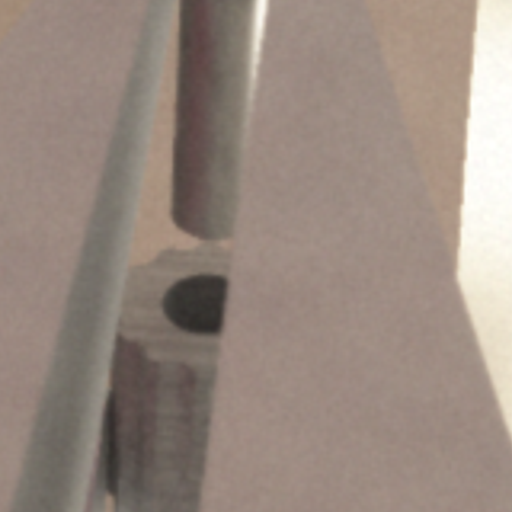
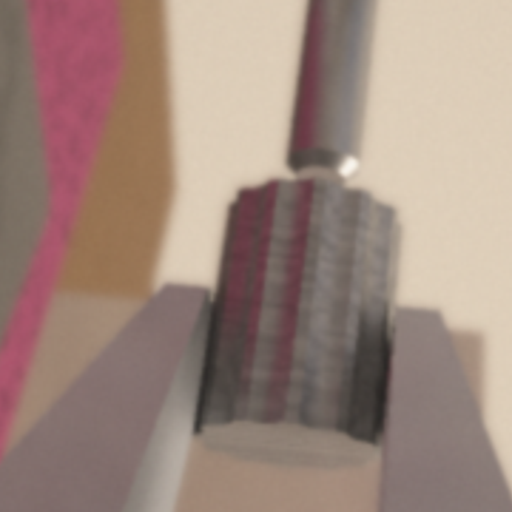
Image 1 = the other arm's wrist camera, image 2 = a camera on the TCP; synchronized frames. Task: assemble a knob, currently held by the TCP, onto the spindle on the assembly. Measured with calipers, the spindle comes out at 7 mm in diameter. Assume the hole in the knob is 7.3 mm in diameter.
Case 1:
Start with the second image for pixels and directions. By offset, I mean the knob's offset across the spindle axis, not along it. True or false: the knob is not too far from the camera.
True
